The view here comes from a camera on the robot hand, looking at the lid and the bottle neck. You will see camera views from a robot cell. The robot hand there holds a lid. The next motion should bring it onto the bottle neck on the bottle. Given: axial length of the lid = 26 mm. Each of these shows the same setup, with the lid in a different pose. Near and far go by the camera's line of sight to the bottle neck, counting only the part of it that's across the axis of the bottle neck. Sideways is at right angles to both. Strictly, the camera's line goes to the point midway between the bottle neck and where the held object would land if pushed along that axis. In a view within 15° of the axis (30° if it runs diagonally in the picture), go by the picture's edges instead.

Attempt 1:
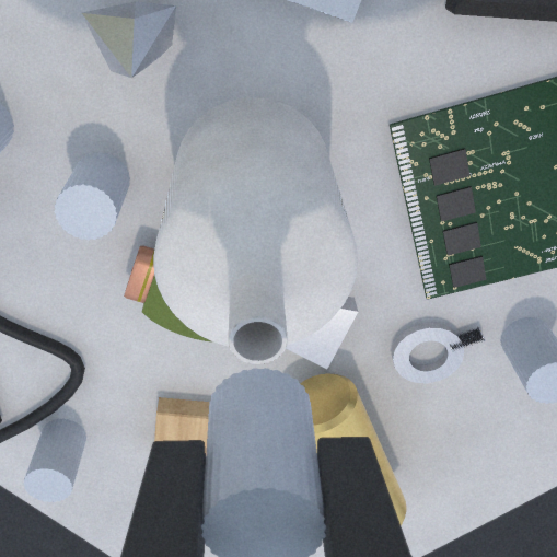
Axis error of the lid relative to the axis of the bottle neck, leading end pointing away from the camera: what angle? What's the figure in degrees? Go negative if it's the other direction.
0
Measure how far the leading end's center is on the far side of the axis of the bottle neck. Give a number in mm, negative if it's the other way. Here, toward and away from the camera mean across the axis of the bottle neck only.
0
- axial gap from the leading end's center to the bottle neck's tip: 19 mm

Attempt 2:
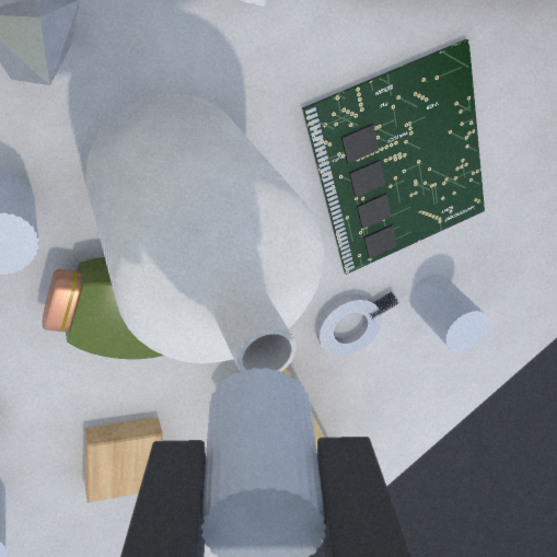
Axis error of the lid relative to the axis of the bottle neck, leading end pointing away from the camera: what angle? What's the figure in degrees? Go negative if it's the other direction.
8
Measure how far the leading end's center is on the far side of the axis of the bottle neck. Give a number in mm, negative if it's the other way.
1
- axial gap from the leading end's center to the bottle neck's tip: 10 mm

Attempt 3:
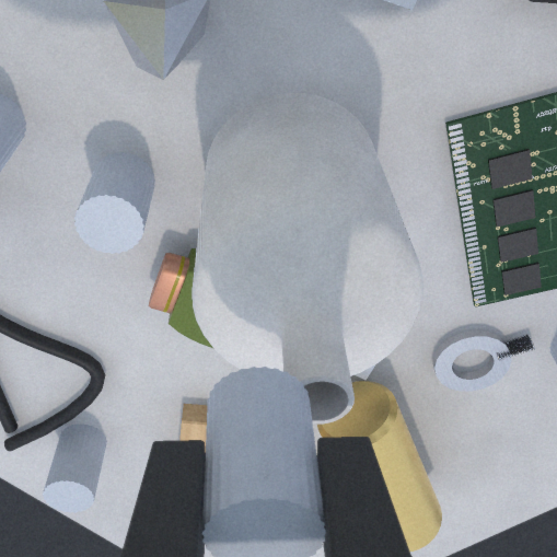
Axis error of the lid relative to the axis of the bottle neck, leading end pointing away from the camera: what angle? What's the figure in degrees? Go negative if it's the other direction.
-1
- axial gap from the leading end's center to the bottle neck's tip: 0 mm

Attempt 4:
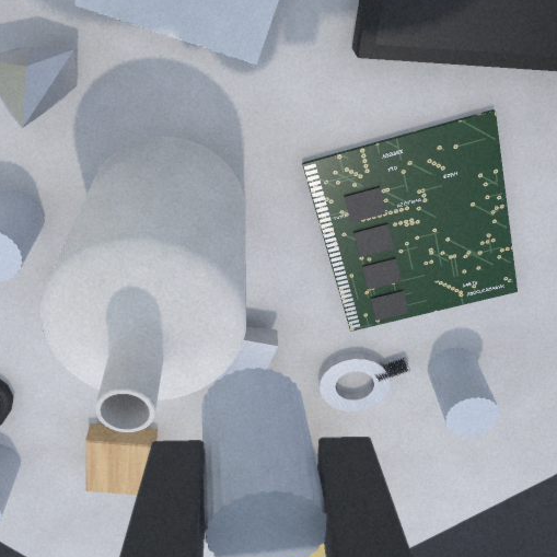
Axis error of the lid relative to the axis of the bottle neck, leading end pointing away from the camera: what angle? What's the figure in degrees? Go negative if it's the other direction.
1
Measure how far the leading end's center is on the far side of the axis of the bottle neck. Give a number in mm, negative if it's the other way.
-16
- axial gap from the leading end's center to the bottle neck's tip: 12 mm

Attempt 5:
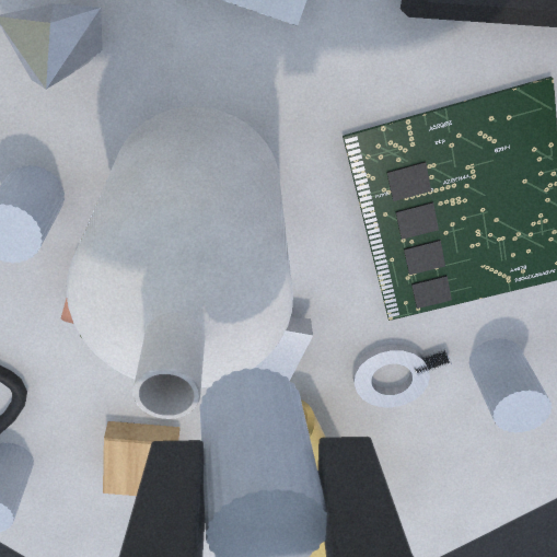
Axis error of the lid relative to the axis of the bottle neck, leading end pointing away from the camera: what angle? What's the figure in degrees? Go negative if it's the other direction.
1
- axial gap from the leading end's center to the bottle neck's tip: 2 mm

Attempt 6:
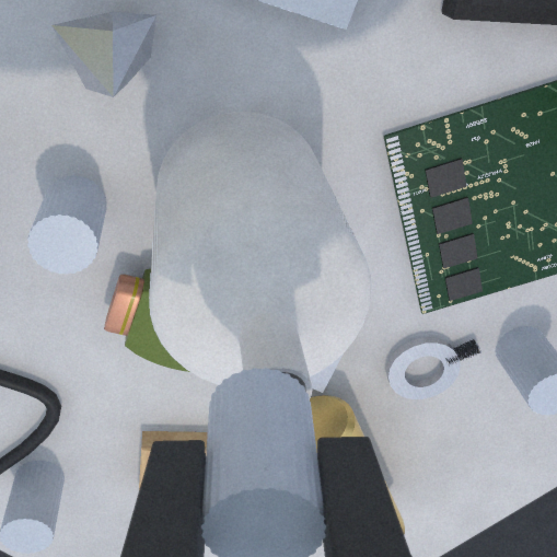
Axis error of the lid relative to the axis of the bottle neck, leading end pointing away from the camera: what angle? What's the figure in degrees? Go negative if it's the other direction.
1
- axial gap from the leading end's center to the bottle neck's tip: 3 mm

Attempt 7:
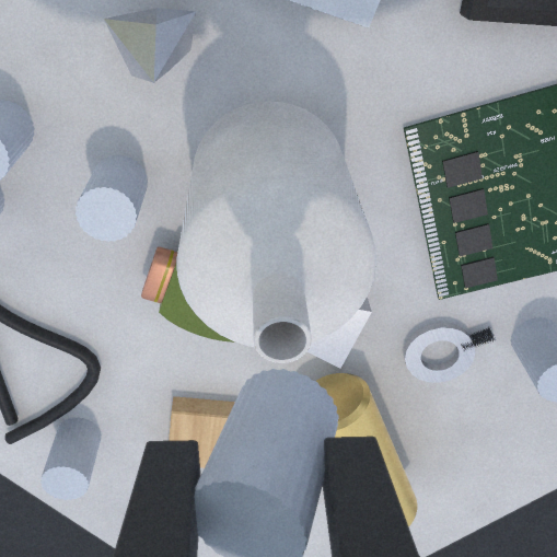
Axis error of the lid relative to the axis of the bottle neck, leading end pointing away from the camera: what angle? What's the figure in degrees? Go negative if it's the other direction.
2
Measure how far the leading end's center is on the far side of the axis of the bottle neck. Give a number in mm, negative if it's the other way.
-2
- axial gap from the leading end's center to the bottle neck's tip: 23 mm

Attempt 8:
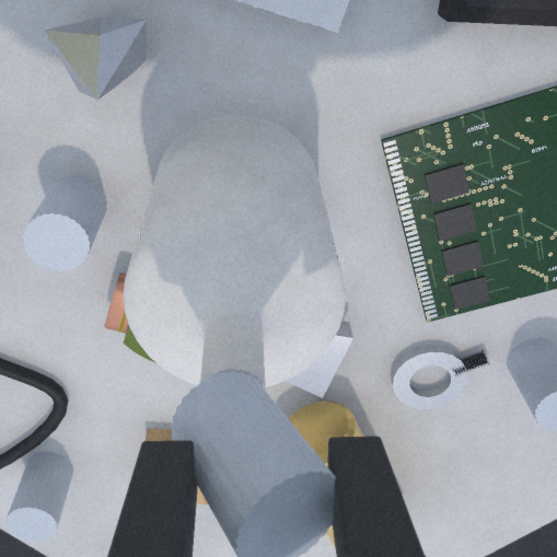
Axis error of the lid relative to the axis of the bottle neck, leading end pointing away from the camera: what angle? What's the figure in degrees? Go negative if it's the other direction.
3
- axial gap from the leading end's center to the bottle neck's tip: 5 mm
